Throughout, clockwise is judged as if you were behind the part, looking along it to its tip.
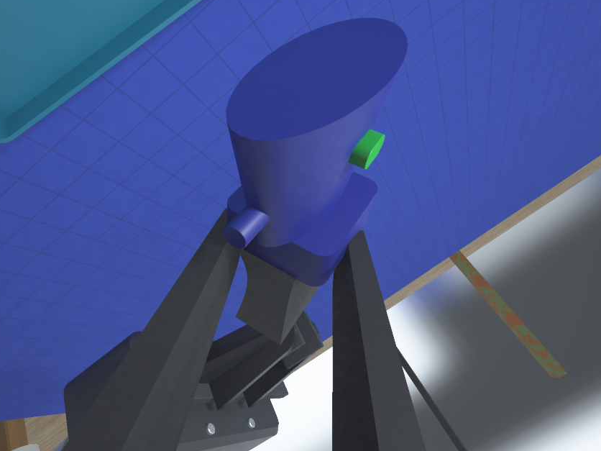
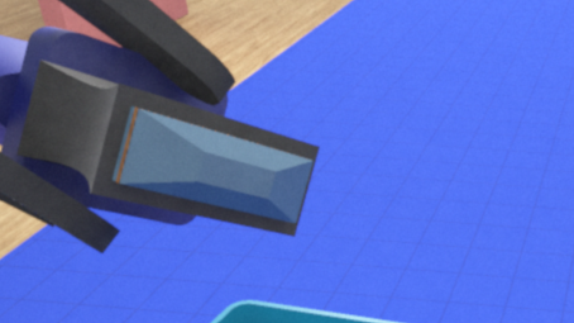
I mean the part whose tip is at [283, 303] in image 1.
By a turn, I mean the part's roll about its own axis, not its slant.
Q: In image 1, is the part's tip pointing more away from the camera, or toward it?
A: away

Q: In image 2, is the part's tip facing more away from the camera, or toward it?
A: toward

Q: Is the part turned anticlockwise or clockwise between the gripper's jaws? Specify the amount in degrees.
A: clockwise, 23.2°

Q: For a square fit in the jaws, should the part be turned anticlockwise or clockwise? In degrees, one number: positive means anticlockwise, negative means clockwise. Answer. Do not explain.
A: +23.2
